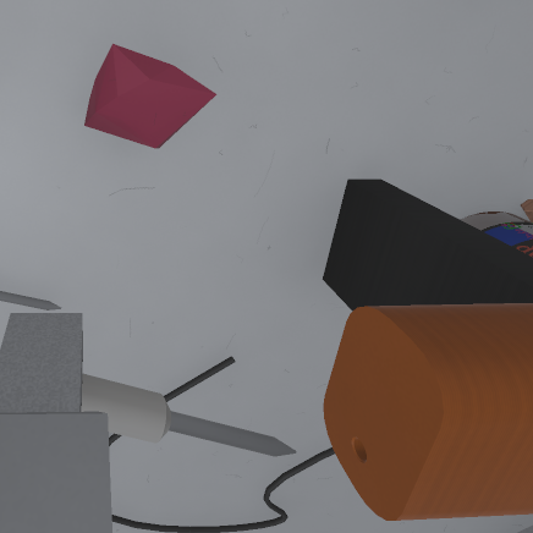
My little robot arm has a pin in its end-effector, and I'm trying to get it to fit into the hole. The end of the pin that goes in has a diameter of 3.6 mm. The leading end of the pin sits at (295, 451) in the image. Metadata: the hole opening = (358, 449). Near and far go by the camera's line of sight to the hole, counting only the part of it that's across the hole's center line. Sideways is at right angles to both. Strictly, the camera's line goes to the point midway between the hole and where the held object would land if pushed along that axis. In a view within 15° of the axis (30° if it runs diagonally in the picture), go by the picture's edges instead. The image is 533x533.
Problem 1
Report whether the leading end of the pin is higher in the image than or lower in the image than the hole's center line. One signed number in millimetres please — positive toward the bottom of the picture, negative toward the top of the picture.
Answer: 0.0

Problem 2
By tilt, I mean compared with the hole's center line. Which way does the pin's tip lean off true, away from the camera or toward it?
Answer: Away

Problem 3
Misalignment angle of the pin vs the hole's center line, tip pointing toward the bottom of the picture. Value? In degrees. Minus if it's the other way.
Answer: 12

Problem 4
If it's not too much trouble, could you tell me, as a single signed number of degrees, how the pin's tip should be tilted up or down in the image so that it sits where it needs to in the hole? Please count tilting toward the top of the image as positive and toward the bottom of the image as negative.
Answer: +12°
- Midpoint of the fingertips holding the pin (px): (50, 379)
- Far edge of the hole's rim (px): (353, 449)
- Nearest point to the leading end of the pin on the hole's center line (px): (295, 452)
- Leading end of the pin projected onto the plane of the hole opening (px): (359, 449)
